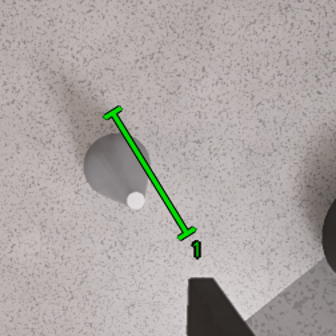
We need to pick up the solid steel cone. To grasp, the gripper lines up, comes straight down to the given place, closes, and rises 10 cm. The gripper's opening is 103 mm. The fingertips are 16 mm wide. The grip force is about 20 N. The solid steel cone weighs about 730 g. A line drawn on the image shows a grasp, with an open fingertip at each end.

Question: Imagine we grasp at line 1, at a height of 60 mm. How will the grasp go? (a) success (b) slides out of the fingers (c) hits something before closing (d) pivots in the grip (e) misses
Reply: b
